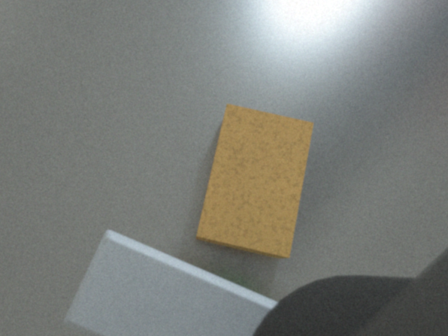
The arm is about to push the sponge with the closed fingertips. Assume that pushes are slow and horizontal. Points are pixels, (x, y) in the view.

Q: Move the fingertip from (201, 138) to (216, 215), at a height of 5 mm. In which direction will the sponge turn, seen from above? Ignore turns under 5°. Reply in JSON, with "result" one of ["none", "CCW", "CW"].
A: {"result": "CCW"}
